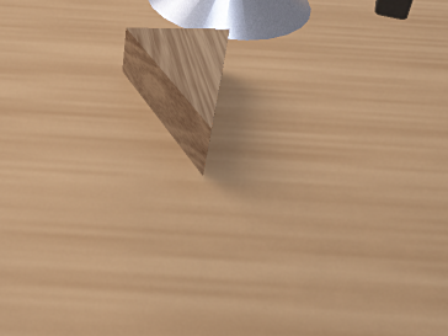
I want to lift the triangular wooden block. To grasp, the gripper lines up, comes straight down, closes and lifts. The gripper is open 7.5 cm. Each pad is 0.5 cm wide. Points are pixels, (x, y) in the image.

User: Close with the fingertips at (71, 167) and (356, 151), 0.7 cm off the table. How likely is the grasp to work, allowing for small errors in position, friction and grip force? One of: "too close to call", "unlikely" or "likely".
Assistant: too close to call
